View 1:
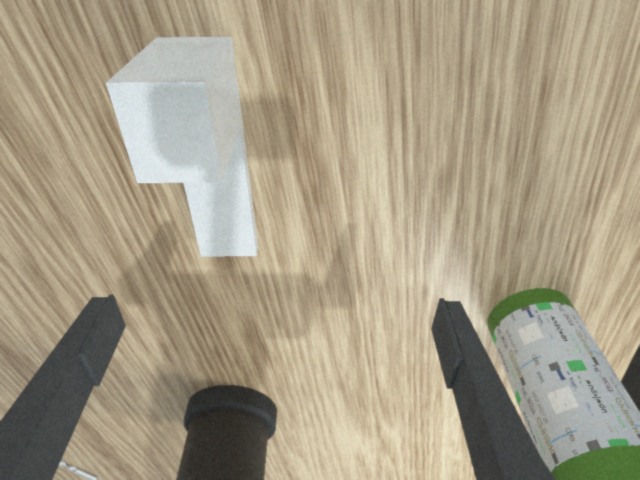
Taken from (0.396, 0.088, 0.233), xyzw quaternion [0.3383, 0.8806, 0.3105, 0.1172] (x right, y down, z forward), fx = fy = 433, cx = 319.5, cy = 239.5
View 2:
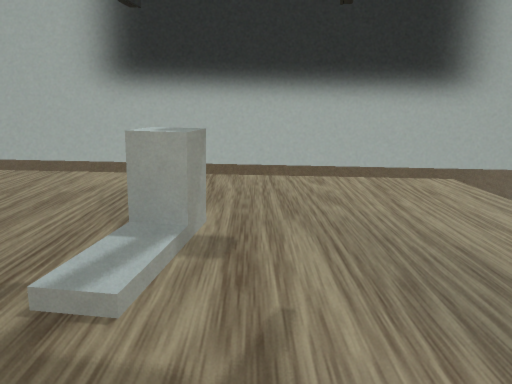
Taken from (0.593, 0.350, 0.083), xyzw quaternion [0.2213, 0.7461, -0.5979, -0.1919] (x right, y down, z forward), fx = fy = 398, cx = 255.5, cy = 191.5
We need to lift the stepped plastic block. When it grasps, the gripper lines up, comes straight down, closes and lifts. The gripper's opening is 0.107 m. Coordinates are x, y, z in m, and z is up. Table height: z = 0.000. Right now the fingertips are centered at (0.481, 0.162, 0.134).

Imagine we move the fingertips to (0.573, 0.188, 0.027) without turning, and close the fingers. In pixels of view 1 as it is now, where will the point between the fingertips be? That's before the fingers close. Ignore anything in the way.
(219, 273)

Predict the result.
The fingers miss it, and close on air.

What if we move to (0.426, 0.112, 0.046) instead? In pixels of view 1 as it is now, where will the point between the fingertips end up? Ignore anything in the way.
(302, 16)

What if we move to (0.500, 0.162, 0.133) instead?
(240, 335)

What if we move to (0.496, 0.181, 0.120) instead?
(287, 326)

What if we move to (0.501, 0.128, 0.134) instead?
(161, 289)
